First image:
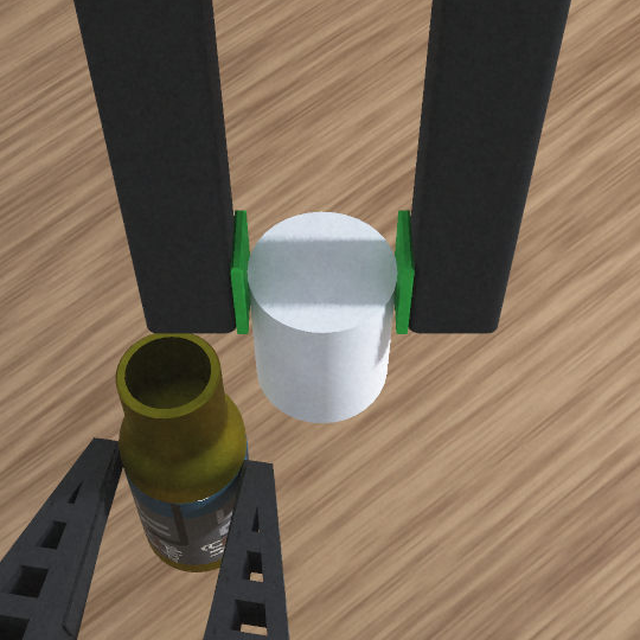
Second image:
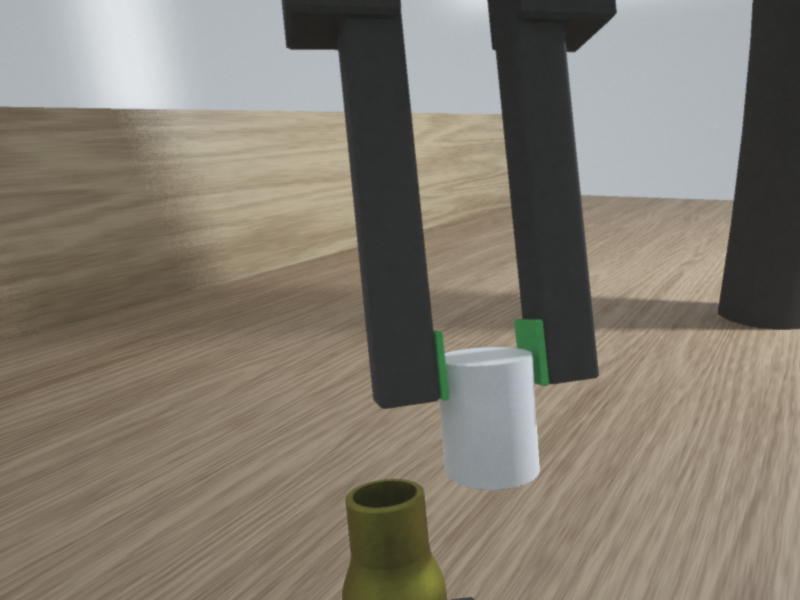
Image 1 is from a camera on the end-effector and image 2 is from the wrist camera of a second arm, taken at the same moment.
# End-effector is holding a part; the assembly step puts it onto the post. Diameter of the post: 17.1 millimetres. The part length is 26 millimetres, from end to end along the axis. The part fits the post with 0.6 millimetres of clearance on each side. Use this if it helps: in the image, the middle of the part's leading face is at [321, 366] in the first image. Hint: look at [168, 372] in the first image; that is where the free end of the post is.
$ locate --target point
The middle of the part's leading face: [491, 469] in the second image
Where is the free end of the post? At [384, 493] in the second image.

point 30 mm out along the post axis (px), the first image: [141, 252]
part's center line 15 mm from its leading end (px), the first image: [322, 314]
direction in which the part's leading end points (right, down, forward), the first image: [0.00, 0.57, 0.82]
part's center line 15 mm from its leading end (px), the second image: [486, 405]
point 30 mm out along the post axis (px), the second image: [371, 354]
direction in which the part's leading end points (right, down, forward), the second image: [0.08, 0.99, 0.07]
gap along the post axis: 0.6 mm
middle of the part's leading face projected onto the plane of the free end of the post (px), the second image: [491, 472]
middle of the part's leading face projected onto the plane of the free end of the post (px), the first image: [321, 368]
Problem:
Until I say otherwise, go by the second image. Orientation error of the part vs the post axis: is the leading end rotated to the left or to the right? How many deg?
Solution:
1 deg left
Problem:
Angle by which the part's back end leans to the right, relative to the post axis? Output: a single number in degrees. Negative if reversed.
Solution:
1
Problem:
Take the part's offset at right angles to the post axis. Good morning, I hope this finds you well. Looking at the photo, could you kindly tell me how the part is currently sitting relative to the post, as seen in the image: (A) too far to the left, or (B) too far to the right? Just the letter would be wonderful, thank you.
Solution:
B
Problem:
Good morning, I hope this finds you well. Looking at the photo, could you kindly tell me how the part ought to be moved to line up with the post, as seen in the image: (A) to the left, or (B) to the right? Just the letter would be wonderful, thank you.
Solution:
A
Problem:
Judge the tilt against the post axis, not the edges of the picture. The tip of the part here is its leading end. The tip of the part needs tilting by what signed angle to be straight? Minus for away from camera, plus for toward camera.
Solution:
+3°
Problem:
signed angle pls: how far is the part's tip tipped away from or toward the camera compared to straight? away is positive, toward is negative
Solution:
+3°
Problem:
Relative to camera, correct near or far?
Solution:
Near
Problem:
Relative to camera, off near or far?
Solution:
Far
